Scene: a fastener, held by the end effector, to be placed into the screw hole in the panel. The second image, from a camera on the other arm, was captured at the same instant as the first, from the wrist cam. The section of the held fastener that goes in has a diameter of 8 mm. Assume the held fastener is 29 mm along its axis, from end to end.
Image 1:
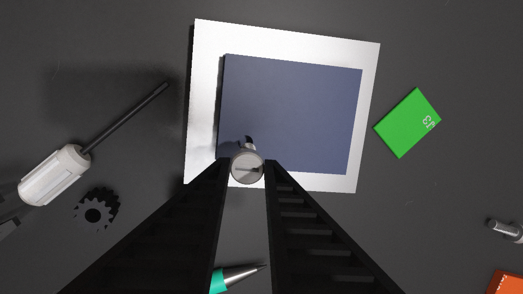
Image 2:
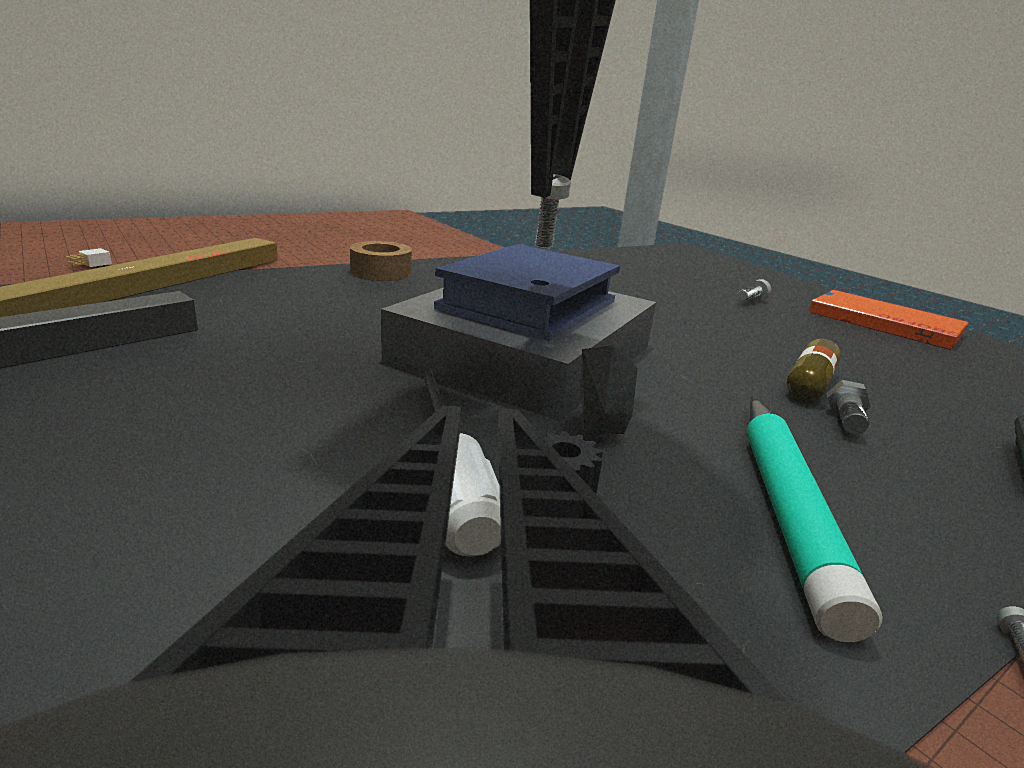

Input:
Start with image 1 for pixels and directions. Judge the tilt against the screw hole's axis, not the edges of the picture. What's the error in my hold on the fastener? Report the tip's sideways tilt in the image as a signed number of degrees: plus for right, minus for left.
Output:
8°
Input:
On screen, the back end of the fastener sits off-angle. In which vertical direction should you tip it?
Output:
Up
